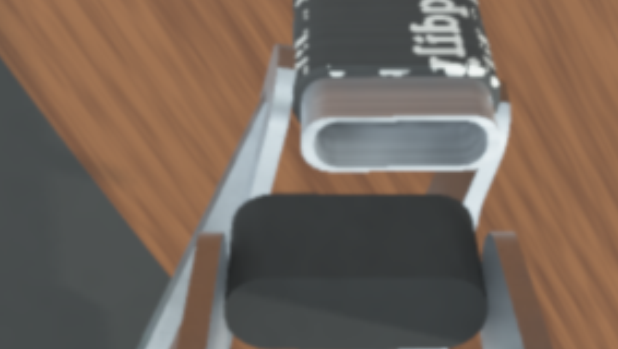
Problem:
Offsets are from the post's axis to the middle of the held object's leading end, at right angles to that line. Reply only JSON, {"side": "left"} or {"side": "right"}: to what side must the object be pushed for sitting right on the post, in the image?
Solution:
{"side": "right"}
